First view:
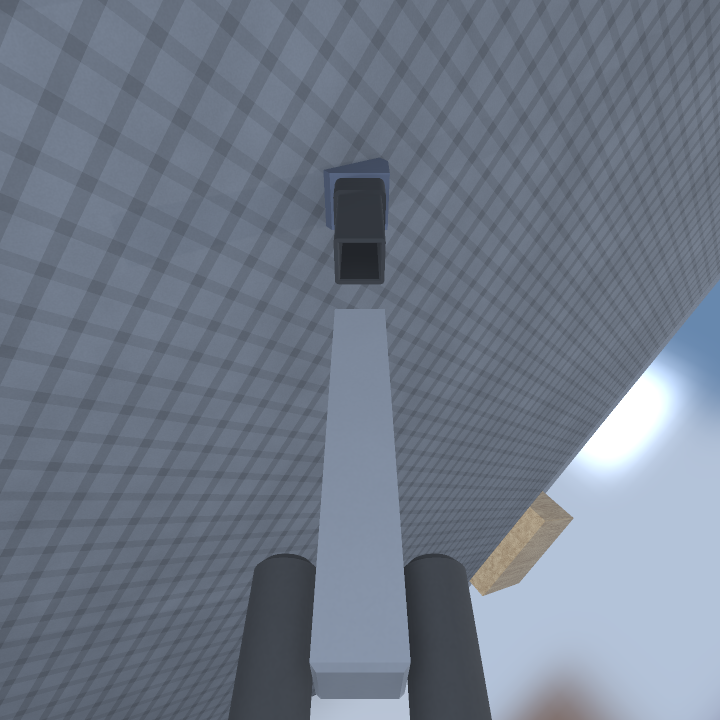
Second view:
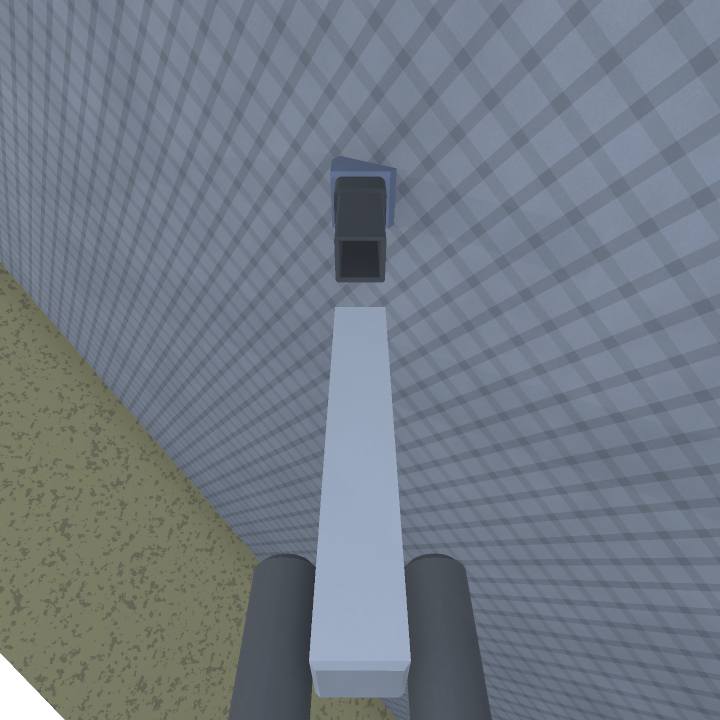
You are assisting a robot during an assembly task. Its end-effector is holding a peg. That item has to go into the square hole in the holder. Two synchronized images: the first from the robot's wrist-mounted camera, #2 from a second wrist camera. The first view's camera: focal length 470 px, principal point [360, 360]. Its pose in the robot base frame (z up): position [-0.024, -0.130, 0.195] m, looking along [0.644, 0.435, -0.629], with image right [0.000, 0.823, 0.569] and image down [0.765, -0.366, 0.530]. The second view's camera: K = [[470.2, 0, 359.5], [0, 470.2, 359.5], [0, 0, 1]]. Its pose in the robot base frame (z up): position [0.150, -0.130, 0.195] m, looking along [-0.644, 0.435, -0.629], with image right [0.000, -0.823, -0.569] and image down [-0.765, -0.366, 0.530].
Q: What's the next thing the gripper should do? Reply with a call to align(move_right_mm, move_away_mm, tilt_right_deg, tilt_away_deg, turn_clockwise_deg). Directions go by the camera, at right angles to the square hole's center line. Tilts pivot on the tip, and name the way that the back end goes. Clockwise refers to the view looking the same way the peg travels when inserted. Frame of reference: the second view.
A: align(0.1, 0.0, 0, 0, 0)
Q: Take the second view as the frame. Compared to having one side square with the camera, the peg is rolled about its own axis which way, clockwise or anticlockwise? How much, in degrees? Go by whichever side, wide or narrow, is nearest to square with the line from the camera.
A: 0°
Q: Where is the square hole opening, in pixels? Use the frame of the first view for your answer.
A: [359, 262]
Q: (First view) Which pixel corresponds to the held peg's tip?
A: [359, 327]
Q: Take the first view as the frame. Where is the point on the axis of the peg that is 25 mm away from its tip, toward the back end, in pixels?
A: [359, 381]
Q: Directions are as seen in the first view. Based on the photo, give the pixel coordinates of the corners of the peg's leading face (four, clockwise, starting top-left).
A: [338, 309], [381, 309], [380, 343], [339, 343]
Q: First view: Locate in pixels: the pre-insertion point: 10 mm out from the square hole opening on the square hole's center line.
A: [359, 275]
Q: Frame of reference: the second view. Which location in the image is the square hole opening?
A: [360, 260]
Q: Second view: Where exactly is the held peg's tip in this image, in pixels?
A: [360, 325]
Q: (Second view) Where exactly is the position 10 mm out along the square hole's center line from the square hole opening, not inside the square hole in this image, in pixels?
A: [360, 273]
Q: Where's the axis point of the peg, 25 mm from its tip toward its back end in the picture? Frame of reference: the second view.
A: [360, 379]
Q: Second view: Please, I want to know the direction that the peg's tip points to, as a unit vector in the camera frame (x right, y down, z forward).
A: [0.00, -0.64, 0.76]
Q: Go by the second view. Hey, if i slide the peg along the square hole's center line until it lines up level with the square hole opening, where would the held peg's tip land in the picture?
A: [360, 260]
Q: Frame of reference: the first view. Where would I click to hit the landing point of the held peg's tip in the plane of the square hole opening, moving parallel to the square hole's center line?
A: [359, 262]
